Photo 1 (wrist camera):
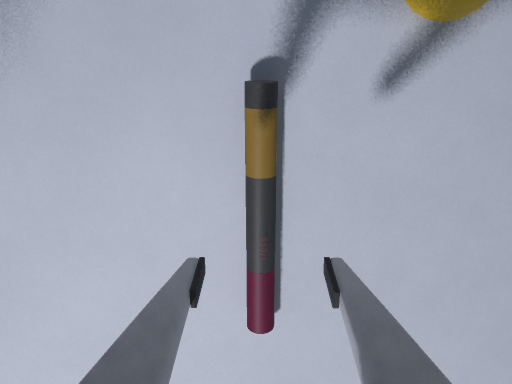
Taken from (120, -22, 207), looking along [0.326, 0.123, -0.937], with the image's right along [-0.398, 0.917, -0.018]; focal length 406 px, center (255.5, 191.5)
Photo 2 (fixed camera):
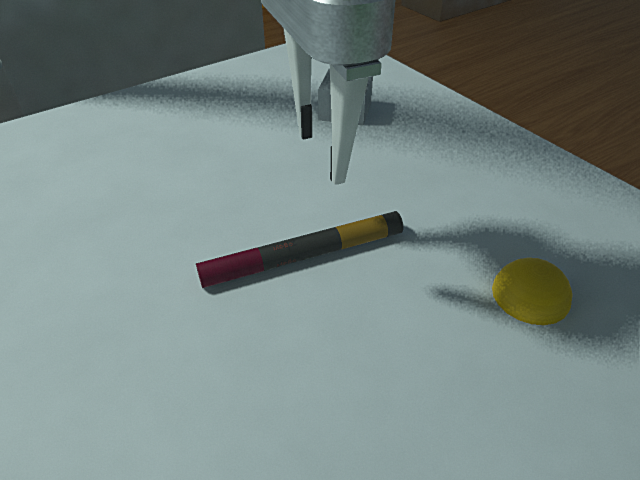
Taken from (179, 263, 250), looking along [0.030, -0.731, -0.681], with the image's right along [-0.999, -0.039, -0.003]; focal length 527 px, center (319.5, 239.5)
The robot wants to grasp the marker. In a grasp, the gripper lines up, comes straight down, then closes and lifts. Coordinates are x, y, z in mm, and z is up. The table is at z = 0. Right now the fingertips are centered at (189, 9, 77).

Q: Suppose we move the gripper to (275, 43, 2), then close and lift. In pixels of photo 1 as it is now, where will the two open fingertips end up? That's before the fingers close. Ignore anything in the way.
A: (224, 332) and (294, 332)

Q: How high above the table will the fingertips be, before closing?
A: 2 mm

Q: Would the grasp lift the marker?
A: No.
